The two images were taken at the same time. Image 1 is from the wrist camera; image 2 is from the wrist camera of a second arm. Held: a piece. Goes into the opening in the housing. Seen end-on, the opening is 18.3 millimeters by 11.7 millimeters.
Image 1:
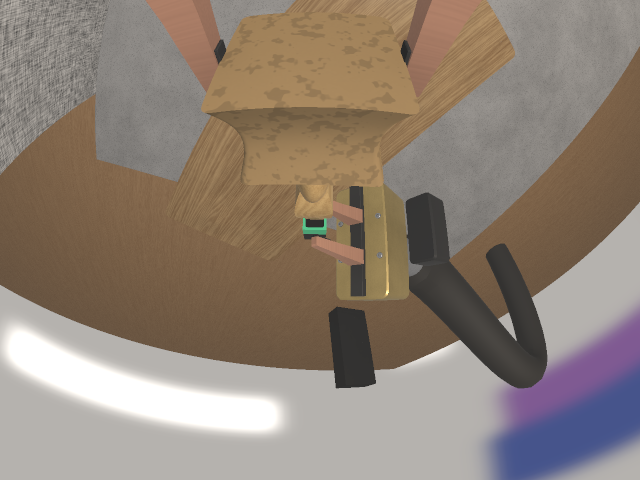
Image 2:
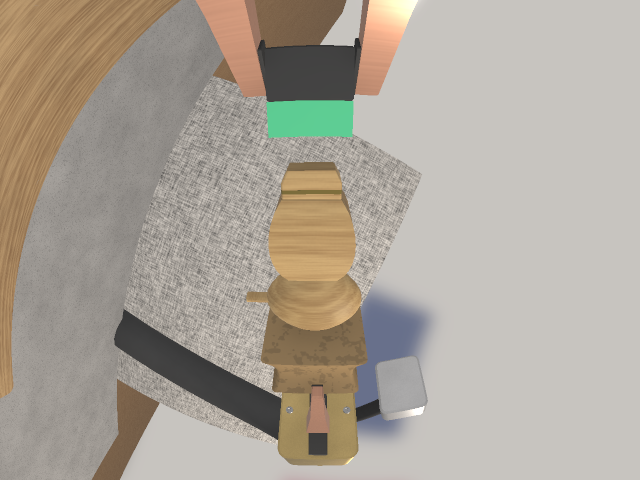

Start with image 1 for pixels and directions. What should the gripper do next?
It's lined up and straight, so push it straight in.
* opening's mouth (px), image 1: (314, 213)
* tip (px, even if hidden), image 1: (314, 207)
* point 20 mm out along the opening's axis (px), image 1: (314, 201)
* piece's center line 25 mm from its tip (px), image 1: (314, 189)
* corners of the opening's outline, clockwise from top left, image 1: (306, 200), (324, 200), (323, 227), (305, 227)
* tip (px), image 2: (311, 166)
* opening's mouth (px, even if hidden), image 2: (311, 131)
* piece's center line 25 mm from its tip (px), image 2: (312, 236)
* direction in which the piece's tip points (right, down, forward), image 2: [0.00, -0.83, -0.56]
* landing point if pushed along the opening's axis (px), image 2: (311, 131)
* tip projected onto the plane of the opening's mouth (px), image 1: (314, 213)
